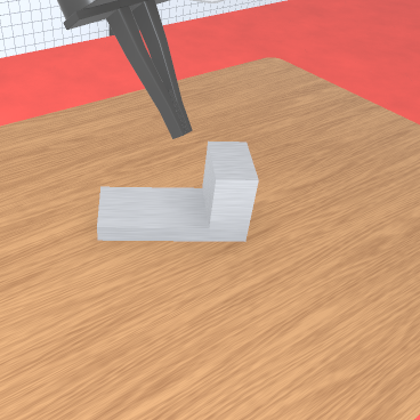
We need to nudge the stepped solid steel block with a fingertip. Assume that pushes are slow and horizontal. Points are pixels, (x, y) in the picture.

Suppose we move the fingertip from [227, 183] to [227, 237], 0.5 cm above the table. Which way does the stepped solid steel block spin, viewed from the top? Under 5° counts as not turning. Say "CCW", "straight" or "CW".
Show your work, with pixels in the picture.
In the picture, it goes mostly down.
The center of mass is at [197, 200]. Projected to the push's height, it's at [195, 215].
The push's line passes right of the center of mass.
Pushing down, right of the center of mass, turns it clockwise.
Answer: CW
